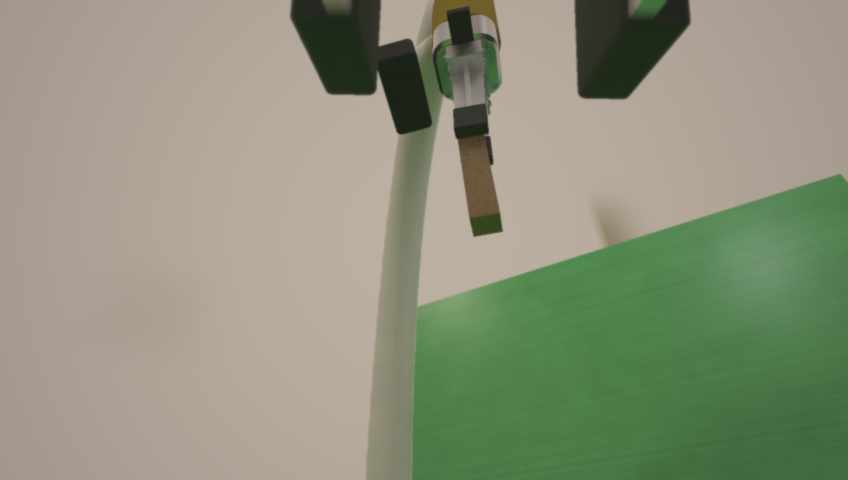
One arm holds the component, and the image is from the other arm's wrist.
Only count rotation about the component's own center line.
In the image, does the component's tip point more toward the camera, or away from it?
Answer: Toward
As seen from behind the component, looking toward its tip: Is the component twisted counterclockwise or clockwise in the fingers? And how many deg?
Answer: 0°
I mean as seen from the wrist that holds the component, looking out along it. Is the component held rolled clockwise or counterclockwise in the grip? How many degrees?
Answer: 0°
